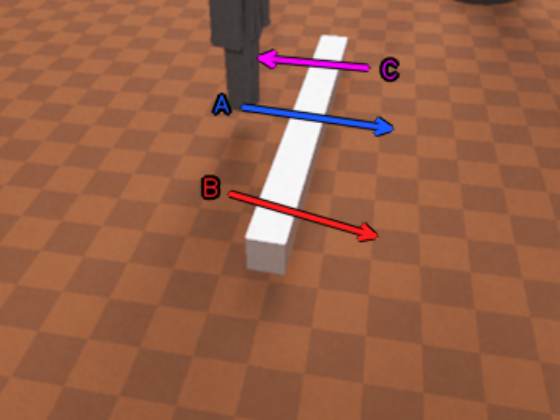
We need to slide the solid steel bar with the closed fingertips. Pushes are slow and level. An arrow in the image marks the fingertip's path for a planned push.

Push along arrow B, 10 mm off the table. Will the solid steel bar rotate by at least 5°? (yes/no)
yes

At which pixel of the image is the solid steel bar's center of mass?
[307, 127]

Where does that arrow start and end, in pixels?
From [231, 194] to [373, 235]
